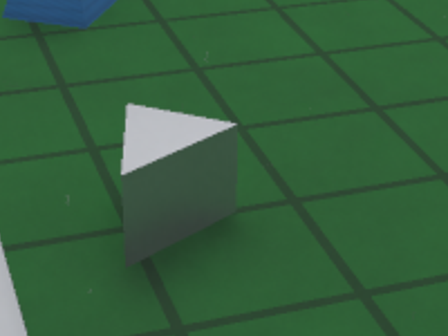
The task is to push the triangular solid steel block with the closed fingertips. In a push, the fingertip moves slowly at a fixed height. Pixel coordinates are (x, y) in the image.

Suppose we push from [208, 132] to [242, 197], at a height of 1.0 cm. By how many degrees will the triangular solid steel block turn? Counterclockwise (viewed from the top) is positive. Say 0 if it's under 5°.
-41
